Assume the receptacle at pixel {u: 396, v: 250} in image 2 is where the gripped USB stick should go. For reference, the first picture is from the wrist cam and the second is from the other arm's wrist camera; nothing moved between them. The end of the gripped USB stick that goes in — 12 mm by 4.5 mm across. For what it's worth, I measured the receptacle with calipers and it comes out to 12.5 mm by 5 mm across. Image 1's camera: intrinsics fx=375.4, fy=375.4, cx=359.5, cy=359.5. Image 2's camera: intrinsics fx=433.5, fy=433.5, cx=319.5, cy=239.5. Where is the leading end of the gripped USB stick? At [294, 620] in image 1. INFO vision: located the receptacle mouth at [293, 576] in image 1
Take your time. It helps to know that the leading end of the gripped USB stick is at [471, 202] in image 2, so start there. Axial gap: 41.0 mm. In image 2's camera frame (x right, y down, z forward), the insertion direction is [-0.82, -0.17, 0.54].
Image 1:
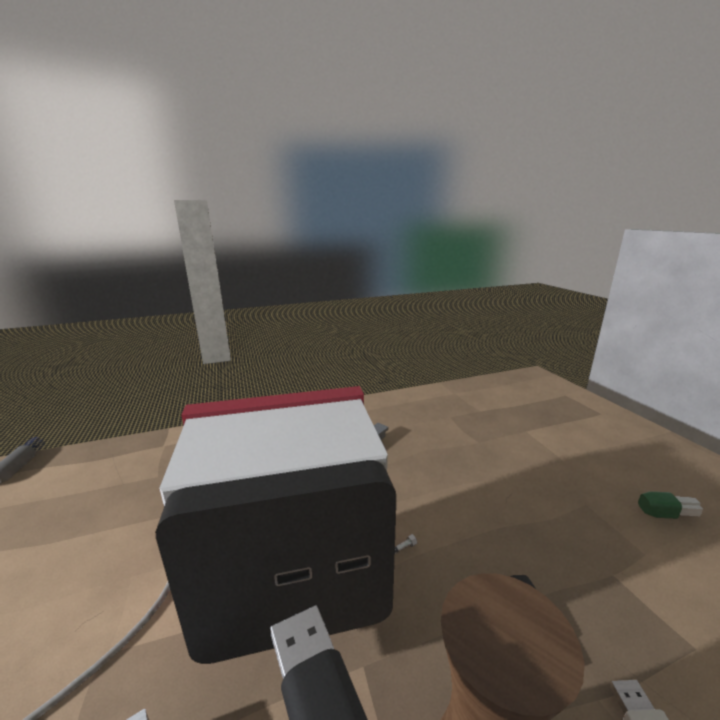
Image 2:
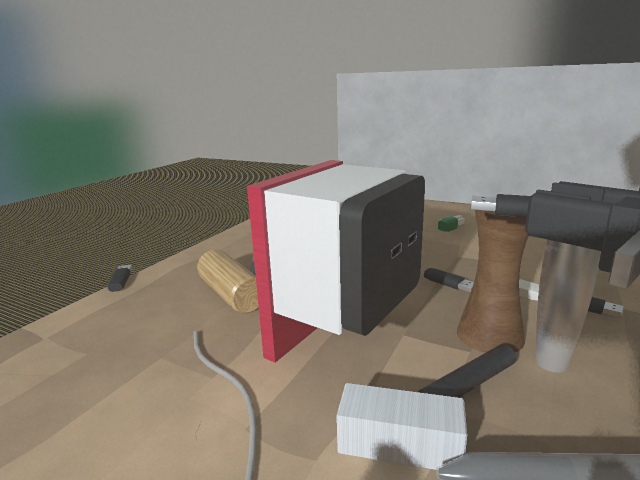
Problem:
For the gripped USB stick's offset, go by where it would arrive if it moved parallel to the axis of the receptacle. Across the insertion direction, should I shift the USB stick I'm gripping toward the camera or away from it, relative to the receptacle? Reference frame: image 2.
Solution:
I should shift it away from the camera.

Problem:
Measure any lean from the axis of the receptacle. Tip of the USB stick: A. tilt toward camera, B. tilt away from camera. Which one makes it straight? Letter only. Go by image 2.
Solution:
B

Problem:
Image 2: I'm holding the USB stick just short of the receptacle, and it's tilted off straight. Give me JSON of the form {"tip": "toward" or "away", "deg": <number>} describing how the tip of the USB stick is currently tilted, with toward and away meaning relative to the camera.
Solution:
{"tip": "toward", "deg": 13}

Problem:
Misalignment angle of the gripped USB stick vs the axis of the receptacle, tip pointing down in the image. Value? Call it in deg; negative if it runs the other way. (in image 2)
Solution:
4

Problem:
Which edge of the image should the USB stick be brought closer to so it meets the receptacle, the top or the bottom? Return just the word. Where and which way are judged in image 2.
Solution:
bottom

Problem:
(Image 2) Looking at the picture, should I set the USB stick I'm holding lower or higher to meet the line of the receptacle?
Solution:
lower
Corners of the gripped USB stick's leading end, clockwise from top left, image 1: [270, 626], [316, 604], [317, 615], [271, 637]
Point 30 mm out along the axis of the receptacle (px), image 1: [299, 661]
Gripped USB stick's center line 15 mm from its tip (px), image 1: [315, 683]
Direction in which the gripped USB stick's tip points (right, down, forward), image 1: [-0.45, -0.34, 0.82]
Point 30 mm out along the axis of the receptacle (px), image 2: [445, 260]
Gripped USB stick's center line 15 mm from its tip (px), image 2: [502, 204]
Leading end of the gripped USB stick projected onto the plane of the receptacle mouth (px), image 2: [398, 193]
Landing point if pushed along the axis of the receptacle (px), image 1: [287, 504]

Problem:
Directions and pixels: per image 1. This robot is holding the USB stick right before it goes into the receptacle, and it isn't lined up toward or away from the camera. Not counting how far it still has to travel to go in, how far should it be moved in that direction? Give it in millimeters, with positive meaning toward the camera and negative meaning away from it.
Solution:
-35.3 mm

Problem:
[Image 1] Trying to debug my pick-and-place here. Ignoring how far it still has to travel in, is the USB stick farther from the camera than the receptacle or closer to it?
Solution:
Closer
